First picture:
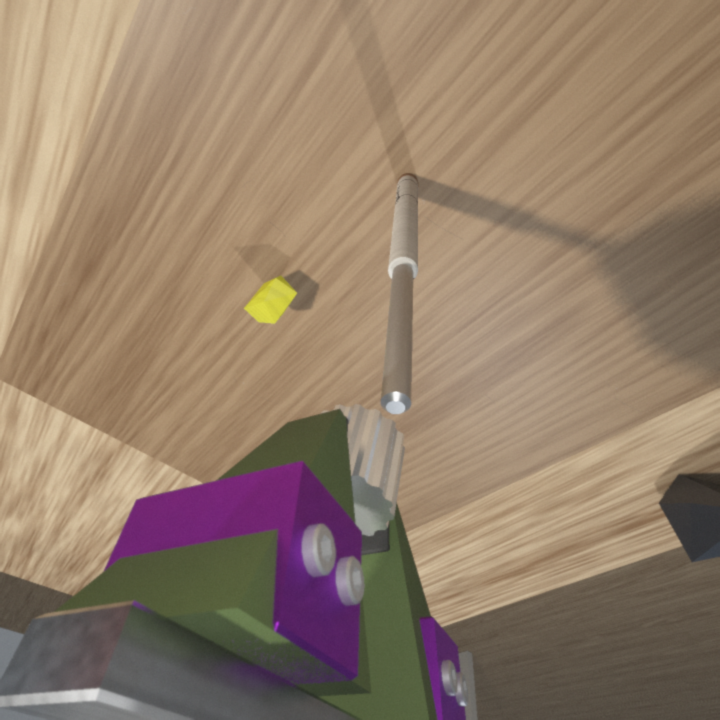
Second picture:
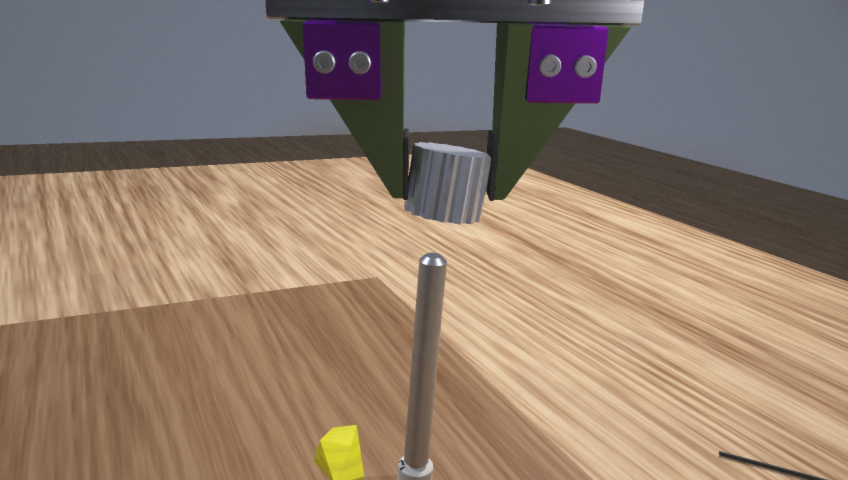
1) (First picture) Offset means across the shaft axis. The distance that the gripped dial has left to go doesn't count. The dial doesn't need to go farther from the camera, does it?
No, it doesn't.

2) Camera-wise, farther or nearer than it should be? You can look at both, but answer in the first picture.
Farther

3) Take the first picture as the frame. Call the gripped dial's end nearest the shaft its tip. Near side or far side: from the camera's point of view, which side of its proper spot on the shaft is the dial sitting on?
Far side

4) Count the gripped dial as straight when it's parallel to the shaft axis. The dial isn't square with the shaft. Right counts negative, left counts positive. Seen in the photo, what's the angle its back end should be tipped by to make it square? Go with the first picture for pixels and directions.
-6°

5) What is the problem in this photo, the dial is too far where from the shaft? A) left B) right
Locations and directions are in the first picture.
A

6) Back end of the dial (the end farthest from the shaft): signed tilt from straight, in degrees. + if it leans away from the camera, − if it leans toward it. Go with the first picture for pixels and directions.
-3°
